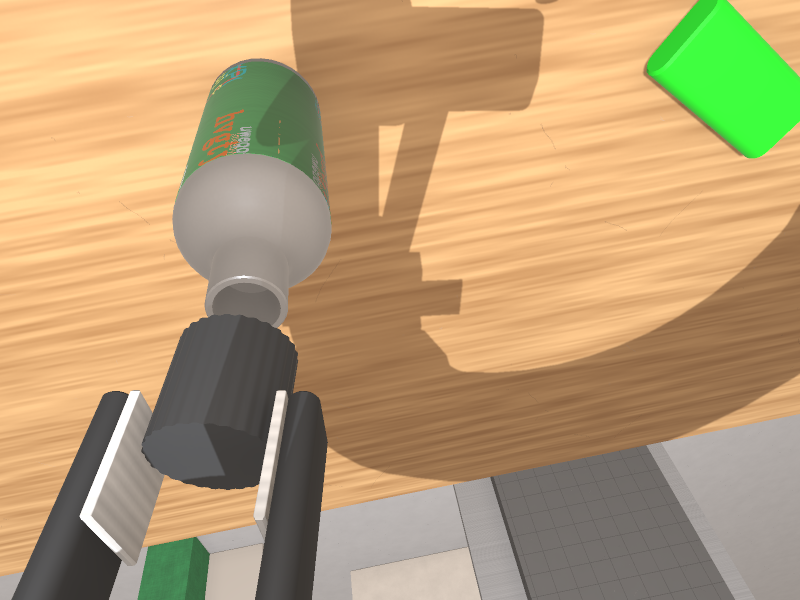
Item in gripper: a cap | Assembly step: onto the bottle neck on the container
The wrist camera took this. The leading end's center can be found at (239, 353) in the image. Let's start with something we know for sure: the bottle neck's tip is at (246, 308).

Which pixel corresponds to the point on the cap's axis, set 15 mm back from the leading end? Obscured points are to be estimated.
(224, 411)

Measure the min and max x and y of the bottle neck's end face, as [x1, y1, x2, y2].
[204, 276, 288, 338]

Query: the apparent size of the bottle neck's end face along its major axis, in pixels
83 px

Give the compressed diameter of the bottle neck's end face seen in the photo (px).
61 px

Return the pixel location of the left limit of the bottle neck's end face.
(204, 305)

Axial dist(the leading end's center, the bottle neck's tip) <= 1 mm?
No

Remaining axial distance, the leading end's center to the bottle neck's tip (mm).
13 mm

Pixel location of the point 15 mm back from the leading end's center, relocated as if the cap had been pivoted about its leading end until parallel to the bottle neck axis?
(234, 406)

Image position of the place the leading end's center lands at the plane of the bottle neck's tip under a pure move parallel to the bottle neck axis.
(243, 313)

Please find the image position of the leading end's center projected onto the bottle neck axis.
(243, 348)

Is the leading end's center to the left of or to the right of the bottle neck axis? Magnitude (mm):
Left, 1 mm

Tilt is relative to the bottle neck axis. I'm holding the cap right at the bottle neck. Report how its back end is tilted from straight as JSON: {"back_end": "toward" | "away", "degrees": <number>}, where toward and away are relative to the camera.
{"back_end": "away", "degrees": 7}

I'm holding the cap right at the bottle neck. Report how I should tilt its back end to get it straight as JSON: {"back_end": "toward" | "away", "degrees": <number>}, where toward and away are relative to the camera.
{"back_end": "toward", "degrees": 7}

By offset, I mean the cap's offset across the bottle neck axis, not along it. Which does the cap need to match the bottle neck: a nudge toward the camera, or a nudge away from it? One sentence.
It needs a nudge toward the camera.

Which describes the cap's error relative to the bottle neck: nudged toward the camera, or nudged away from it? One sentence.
It's nudged away from the camera.

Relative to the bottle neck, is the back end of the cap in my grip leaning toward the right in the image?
No

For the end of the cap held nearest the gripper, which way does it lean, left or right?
left
